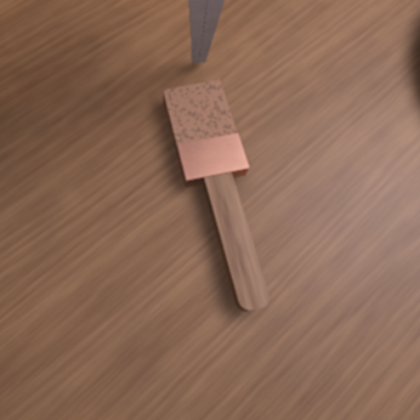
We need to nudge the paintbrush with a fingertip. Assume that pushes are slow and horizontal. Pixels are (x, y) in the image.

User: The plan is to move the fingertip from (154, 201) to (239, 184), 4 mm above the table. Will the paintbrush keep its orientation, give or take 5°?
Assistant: No.
